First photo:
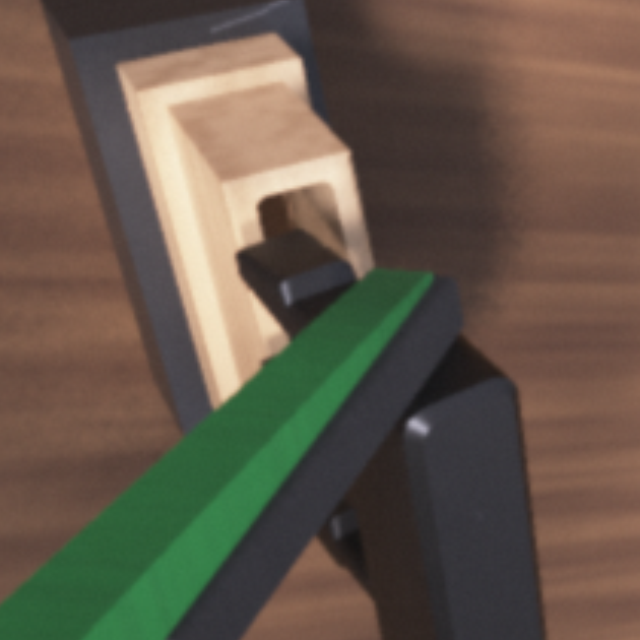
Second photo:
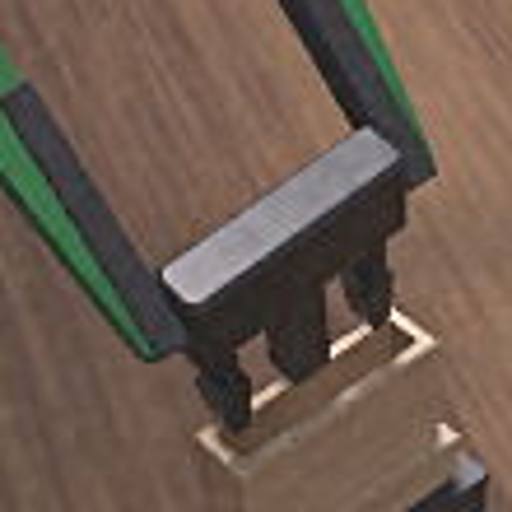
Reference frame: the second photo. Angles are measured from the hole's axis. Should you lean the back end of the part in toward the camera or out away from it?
away
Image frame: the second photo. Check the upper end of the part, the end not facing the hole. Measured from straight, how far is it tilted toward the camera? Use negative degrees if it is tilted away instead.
9.4°
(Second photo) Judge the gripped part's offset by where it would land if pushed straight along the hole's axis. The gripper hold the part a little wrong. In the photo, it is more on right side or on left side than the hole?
Left side
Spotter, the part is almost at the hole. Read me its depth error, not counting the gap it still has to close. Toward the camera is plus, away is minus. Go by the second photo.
-3 mm
